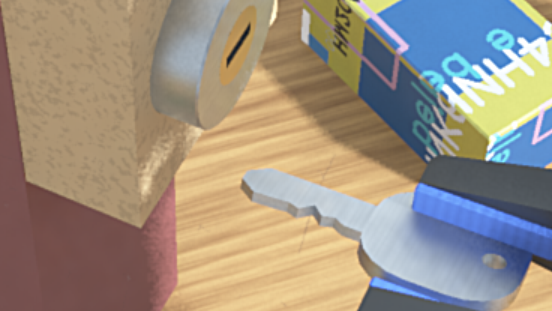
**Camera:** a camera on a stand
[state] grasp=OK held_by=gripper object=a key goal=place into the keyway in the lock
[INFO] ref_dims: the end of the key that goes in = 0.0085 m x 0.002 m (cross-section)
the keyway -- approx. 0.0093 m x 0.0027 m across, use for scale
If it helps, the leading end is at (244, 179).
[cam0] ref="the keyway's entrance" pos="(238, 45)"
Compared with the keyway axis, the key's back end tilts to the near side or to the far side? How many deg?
2.1 degrees to the far side
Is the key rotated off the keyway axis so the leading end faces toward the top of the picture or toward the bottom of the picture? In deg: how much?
1.8 degrees down
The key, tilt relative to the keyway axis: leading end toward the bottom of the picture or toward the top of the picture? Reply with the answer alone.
Down
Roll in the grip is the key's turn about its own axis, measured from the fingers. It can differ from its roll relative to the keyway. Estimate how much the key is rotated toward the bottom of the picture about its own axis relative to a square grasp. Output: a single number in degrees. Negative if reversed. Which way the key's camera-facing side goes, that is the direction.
-19.3
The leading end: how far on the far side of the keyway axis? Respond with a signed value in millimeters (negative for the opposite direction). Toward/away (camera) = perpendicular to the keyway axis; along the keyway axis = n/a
-16.7
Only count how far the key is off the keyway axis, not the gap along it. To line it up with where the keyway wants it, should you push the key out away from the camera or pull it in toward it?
Push out
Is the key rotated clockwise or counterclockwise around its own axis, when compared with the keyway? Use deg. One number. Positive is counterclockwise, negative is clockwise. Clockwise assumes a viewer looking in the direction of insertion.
-21.3
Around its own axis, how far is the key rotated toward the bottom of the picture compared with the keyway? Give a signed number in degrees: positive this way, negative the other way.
-21.3
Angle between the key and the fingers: 0.0 degrees
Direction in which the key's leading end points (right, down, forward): [-0.91, -0.35, 0.21]
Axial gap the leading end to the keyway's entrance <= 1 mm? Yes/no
No
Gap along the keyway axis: 13.9 mm
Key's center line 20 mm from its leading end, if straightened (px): (356, 224)
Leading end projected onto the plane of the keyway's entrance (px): (167, 148)
